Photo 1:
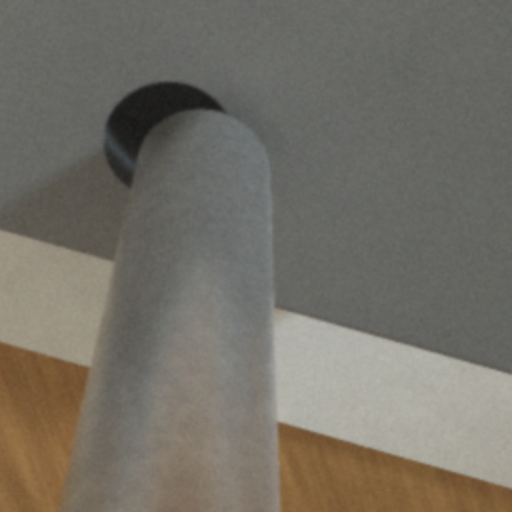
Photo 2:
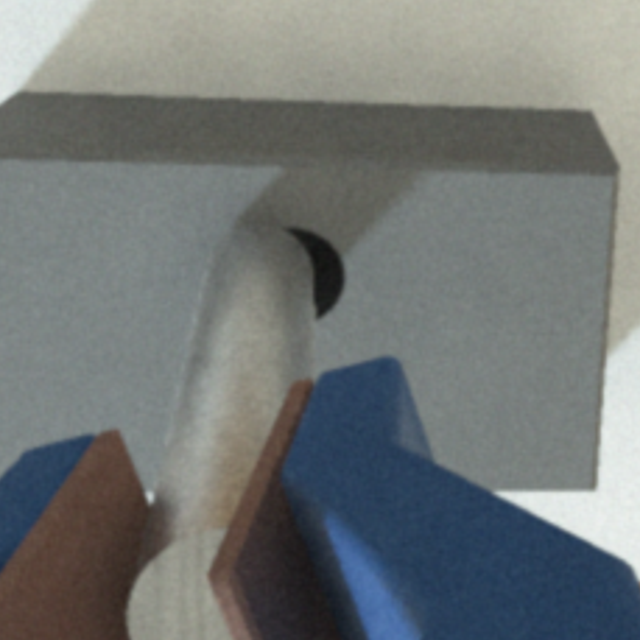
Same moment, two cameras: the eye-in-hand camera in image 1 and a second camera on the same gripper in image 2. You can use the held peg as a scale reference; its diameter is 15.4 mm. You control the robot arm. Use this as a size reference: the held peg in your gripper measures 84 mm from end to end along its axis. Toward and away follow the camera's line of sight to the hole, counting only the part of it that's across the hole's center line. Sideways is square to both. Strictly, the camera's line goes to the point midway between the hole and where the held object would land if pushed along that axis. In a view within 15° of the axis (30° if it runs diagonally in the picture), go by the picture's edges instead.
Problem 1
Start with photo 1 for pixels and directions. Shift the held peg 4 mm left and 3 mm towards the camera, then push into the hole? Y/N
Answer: No. Swing the held peg's tail end 6 degrees right, pivoting on its tip. Then make that move, and guide it straight in.
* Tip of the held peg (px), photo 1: (202, 169)
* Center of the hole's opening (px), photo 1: (168, 142)
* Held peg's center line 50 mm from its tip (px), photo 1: (173, 469)
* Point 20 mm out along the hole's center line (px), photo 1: (175, 224)
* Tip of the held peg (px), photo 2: (259, 275)
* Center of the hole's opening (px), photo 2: (292, 277)
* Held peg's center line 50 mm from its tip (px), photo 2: (244, 426)
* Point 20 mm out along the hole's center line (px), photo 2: (275, 332)
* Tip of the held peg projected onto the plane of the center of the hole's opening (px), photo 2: (261, 269)
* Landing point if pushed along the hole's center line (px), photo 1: (201, 161)
